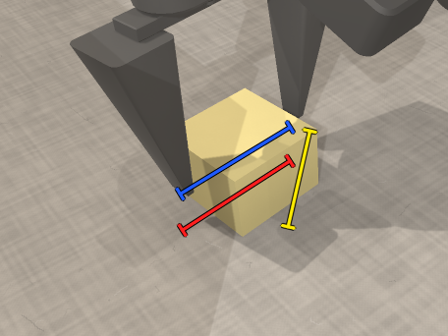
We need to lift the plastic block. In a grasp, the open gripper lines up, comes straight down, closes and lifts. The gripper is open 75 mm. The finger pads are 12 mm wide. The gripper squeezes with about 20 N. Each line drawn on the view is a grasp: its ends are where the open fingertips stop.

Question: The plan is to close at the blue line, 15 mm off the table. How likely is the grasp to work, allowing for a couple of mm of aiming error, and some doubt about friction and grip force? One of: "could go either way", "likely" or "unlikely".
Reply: likely
